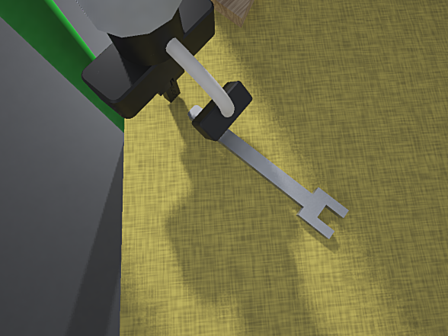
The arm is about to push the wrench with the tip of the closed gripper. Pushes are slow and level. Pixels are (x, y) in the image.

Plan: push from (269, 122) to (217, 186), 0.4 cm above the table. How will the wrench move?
It slides, and turns counterclockwise by about 35° (seen from above).
